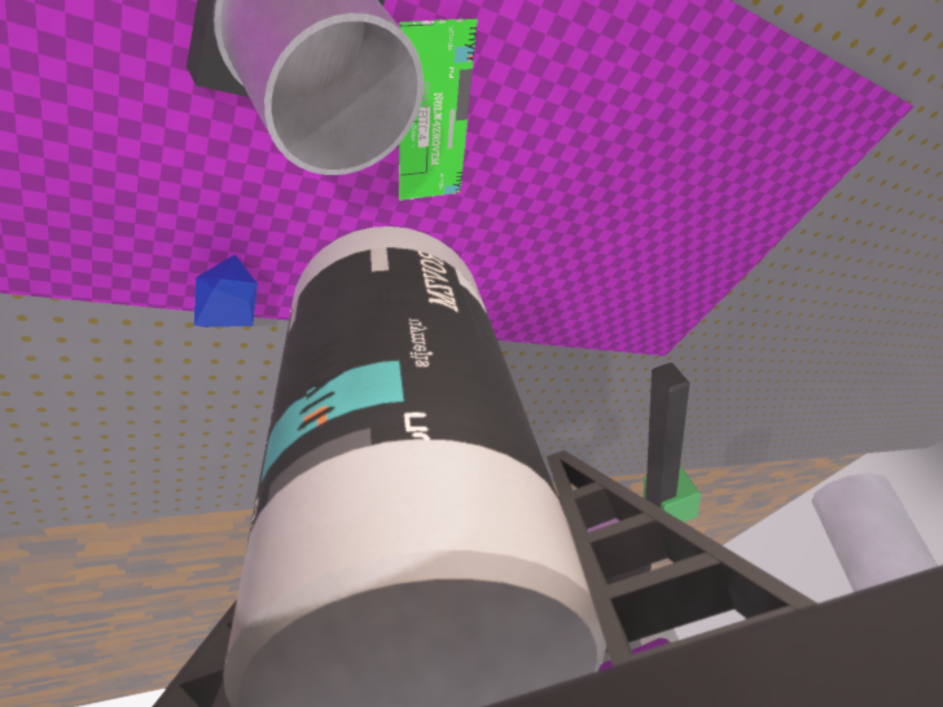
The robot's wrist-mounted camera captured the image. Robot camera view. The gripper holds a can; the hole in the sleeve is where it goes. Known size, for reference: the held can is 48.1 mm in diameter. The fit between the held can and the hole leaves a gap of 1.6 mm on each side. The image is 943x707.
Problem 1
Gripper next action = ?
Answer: Swing the can's back end 8.6° to the right and 29.9° away from the viewer, pivoting on its leading end. Move the can 2.21 cm to the right and 0.72 cm away from the viewer. Then slide it straight in.
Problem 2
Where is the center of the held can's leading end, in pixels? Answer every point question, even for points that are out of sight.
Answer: [387, 313]
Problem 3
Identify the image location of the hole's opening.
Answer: [347, 102]
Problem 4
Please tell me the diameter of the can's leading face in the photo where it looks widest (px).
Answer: 170
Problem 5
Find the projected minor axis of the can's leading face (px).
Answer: 150
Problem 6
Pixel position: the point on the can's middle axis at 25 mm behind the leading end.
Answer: [393, 366]
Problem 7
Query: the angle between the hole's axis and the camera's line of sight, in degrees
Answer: 37.7
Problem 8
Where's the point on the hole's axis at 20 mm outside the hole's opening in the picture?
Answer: [371, 138]
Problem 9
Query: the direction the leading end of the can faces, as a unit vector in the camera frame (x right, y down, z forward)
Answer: [-0.13, -0.58, 0.81]
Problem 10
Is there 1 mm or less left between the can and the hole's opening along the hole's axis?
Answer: no
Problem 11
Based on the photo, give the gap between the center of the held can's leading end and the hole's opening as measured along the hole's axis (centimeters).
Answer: 8.52
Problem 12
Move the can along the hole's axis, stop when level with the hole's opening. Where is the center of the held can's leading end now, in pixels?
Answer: [280, 122]
